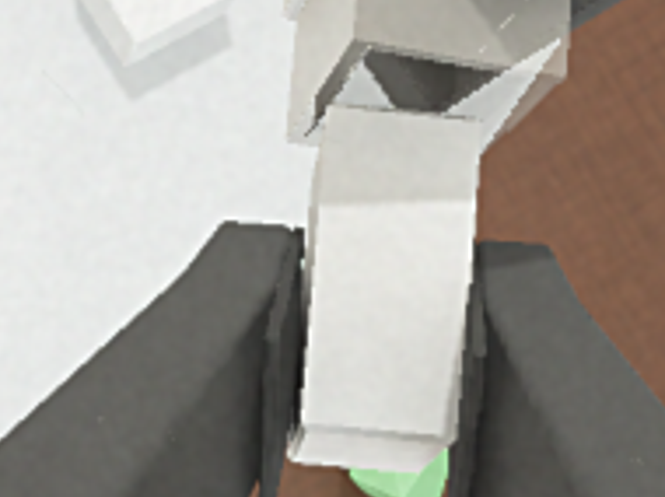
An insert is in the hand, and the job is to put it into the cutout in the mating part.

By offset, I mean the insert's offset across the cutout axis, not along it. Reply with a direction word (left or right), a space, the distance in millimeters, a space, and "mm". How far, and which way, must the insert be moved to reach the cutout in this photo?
right 2 mm
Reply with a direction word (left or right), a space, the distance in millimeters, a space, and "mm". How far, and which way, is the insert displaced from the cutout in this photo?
left 2 mm
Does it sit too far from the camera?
Yes.
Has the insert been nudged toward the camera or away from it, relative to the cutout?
Away from it
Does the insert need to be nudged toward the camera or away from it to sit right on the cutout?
Toward it
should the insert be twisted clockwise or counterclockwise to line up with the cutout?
clockwise
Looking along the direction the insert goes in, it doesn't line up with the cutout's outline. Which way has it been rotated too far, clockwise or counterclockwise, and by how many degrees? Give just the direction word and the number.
counterclockwise 9
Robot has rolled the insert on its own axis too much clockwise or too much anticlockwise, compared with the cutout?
anticlockwise
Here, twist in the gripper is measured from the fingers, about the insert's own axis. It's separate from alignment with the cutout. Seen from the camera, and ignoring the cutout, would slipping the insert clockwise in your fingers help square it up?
No
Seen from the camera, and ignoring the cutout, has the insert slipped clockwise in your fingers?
Yes
